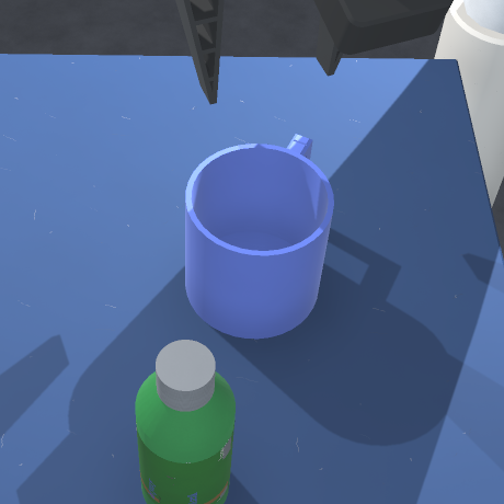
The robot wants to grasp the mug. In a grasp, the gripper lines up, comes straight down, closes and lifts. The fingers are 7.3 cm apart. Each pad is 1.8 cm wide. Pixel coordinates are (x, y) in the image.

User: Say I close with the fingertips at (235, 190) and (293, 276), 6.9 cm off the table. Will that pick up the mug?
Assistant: Yes.
